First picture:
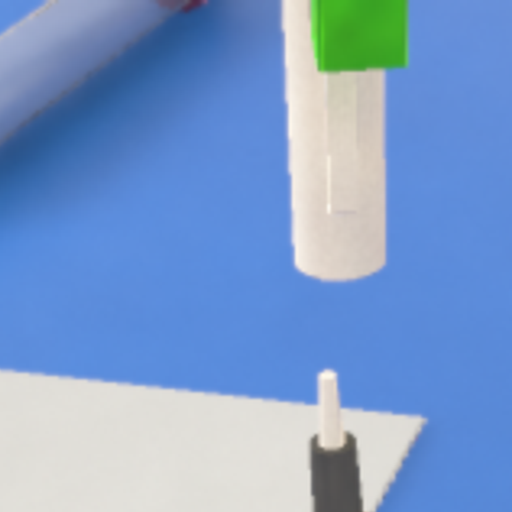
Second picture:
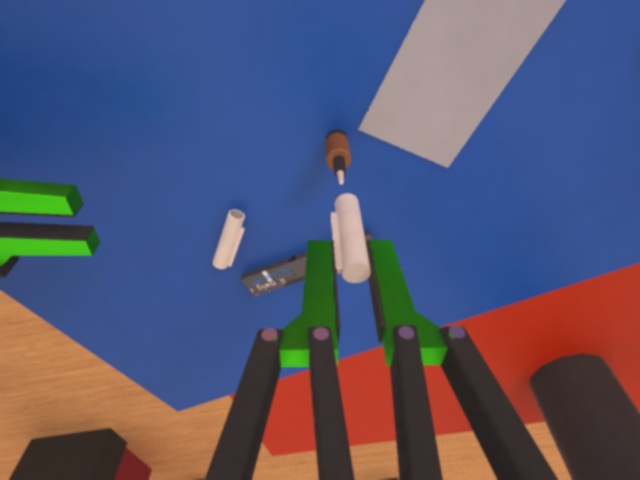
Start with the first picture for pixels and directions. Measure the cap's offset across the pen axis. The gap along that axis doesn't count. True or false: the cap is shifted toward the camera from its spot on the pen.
False

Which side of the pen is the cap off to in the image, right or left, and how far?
Right, 3 mm

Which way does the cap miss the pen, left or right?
right

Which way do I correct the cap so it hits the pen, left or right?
left

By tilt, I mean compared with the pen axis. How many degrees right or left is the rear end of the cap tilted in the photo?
2° right.

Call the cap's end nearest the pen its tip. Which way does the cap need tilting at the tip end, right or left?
Right
